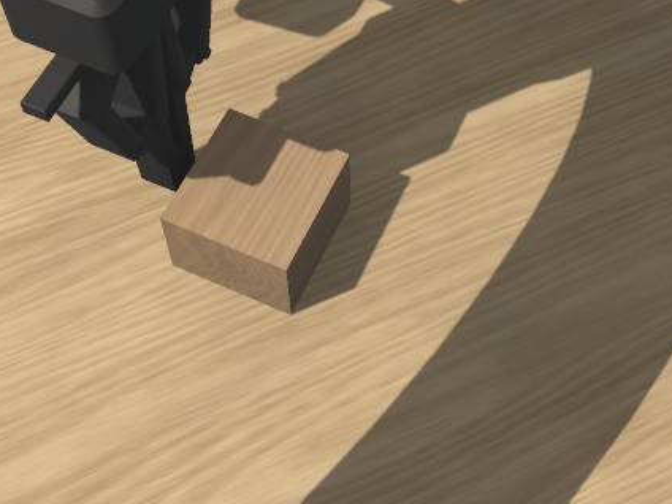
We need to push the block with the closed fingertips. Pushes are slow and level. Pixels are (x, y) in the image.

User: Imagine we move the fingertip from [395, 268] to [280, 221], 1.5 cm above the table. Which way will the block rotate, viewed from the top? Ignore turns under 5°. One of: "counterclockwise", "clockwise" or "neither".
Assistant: neither
